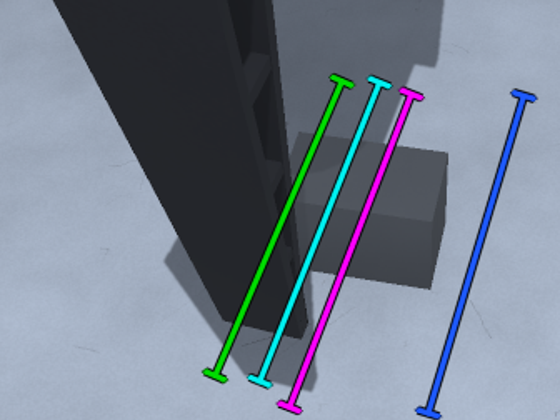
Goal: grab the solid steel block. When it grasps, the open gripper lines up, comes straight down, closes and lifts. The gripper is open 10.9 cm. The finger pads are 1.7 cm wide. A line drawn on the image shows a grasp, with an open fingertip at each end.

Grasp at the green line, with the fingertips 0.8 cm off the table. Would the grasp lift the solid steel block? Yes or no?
Yes
